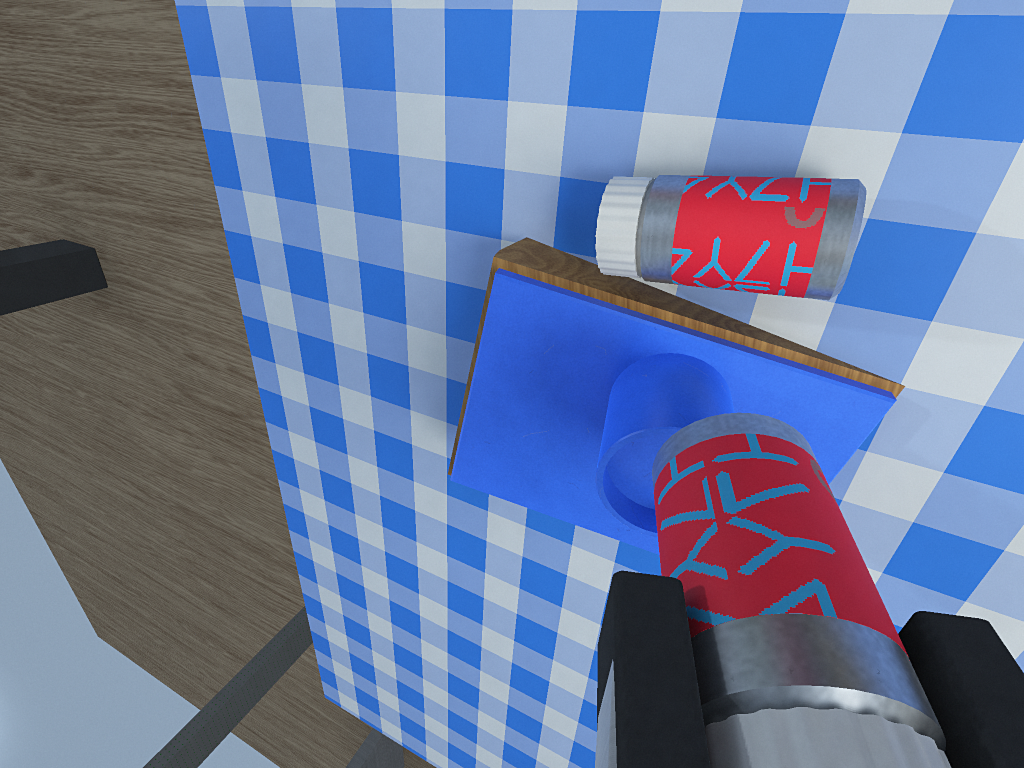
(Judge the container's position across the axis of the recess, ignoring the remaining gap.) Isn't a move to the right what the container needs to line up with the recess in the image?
No
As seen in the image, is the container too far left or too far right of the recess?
Too far right
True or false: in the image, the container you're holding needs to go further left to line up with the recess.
True
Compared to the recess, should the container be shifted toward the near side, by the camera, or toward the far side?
Toward the far side, 25.9 mm.
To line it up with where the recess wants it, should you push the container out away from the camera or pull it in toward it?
Push out
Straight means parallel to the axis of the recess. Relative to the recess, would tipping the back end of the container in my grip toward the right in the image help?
No
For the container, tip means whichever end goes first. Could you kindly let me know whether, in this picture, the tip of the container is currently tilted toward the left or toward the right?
The tip is tilted toward the left.
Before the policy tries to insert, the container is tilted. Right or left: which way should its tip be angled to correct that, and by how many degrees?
Right, 5 degrees
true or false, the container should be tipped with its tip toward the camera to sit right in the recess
false
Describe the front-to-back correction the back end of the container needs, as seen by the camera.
Leaning toward the camera
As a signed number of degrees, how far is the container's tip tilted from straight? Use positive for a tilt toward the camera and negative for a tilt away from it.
+5°
